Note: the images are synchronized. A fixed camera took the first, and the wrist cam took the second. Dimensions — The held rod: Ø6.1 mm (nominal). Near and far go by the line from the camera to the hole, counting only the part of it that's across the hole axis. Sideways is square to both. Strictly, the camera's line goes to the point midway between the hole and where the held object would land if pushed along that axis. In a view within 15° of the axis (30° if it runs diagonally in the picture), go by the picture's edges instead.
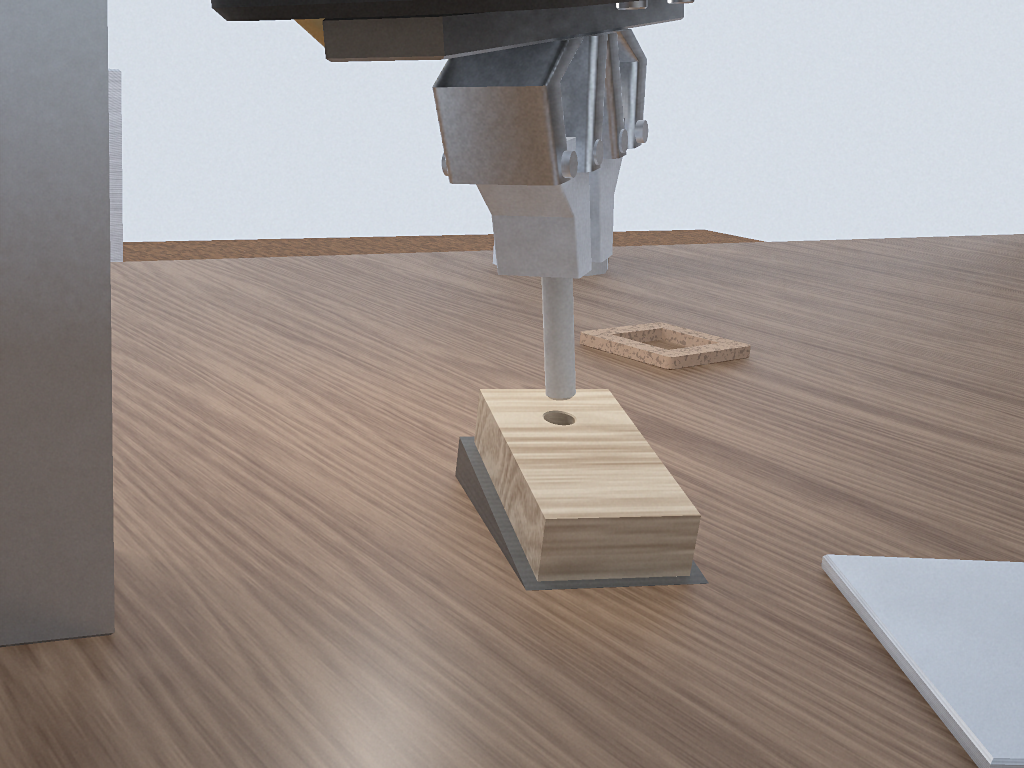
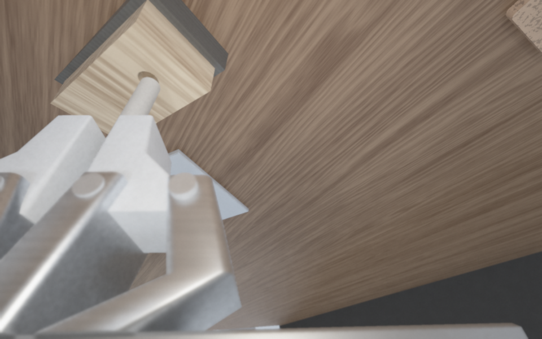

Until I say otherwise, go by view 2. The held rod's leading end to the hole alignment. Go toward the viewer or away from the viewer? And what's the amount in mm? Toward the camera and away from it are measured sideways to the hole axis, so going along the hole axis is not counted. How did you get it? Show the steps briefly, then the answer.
View 2: tip at (150,84), hole at (147,80)
View 1: tip at (560,396), hole at (559,417)
Let g be the gap along the axis, d the offset away from view 2's camera, and s the offset to the right in view 2
s ≈ 1.3 mm
In view 2 it looks 1.0 mm out along the axis: 0.71 g + 0.7 d - 0.01 s = 1.0
In view 1 it looks 4.3 mm out along the axis: 0.91 g - 0.32 d + 0.26 s = 4.3
Solving: g = 3.6 mm, d = -2.2 mm
Final answer: away, 2.2 mm
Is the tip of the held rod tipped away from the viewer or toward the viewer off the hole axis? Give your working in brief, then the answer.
If it were straight, the held rod would be seen about 46° from end-on
It's seen about 37° from end-on
Its back end leans 46 - 37 = 9° toward the viewer, so its tip points away from the viewer
Final answer: away
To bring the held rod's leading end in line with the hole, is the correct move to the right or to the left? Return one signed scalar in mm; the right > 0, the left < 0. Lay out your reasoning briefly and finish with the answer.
Tip at (150,84), hole at (147,80)
Gap along the axis ≈ 3.5 mm
Pushed straight in, it lands at (153,77)
Its miss has a component of 4.5 px to the right
Scale that way ≈ 3.47 px/mm
Offset = 4.5 / 3.47 = 1.3 mm
Final answer: -1.3
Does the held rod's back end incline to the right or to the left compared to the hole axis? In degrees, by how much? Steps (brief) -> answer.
Tip at (150,84)
10 mm back along its center line: (141,102)
If it were straight, that would be at (142,107)
The difference has a component of 2.7 px to the left
At about 3.83 px/mm, that's 2.7 / 3.83 = 0.7 mm
Its back end leans asin(0.7 / 10) = 4° that way, so its tip points to the right
Final answer: left, 4 degrees
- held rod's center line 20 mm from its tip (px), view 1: (557,299)
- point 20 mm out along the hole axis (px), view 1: (572,324)
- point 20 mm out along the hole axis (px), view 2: (129,125)
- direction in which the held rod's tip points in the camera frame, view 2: [-0.02, -0.75, 0.66]
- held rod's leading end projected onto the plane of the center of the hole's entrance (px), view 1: (558,412)
